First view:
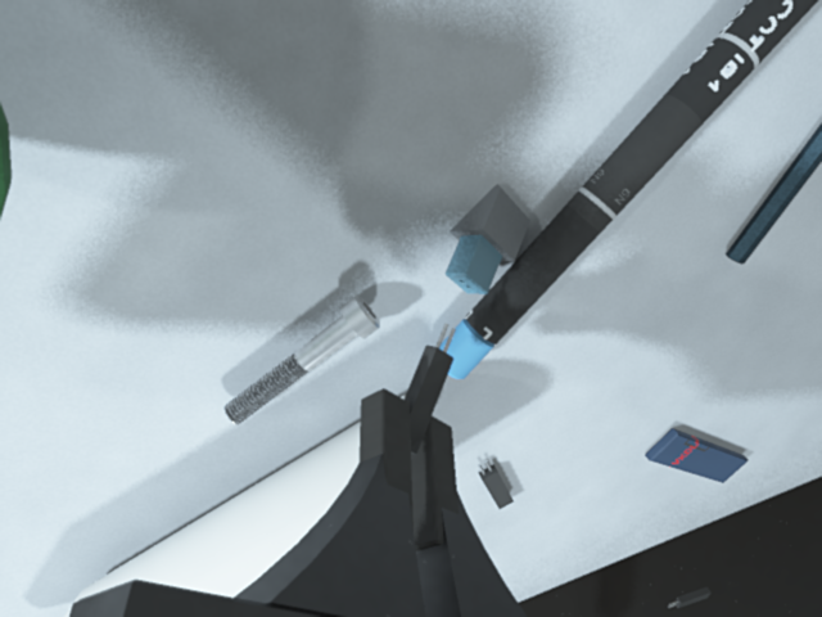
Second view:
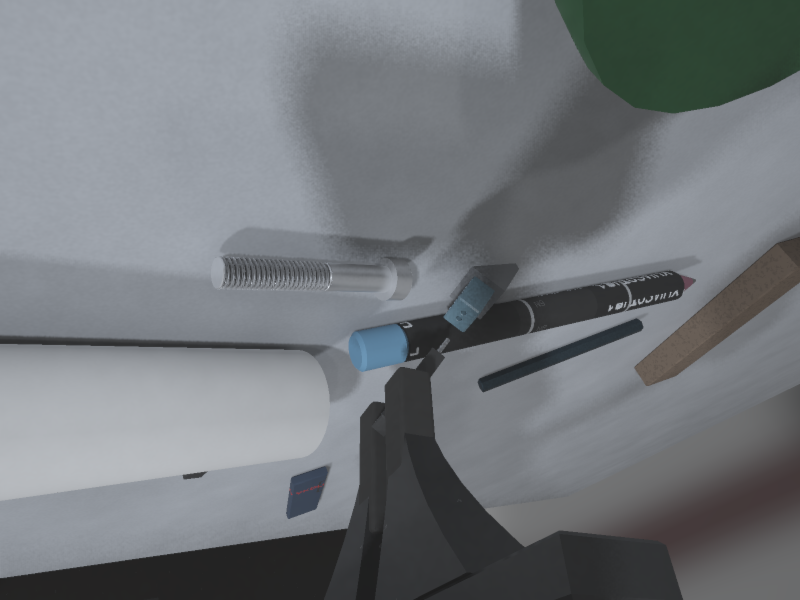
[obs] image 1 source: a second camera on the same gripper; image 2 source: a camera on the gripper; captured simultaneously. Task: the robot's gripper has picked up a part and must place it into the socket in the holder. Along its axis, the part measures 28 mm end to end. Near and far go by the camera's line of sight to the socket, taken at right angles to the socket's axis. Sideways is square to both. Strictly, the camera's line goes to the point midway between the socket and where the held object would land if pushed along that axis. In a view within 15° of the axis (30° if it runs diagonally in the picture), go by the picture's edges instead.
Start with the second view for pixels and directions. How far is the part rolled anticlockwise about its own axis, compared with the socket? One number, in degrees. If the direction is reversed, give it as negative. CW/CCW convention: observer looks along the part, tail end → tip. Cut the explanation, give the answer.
0.0

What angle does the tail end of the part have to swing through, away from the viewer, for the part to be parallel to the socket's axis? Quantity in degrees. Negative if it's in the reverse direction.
-2.2

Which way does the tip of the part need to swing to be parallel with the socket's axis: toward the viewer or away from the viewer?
Away

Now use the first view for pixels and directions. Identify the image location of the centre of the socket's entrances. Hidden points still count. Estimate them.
[465, 284]

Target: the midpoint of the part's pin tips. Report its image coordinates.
[450, 326]

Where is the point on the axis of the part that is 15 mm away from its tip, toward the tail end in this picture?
[424, 389]

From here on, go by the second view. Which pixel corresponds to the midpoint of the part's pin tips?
[445, 342]

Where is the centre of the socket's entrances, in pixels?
[460, 315]

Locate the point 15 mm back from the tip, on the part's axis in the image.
[414, 384]

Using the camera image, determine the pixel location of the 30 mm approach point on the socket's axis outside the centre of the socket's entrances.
[405, 395]

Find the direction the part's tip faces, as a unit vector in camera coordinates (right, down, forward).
[0.51, -0.55, 0.67]

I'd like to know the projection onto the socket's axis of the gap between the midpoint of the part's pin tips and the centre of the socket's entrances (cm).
1.1

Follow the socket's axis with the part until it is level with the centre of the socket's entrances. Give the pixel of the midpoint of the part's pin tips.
[462, 317]

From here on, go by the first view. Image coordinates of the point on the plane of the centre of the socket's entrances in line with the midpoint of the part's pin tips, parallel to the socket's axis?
[467, 284]

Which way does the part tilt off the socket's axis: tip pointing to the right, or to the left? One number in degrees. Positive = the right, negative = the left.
-0.7
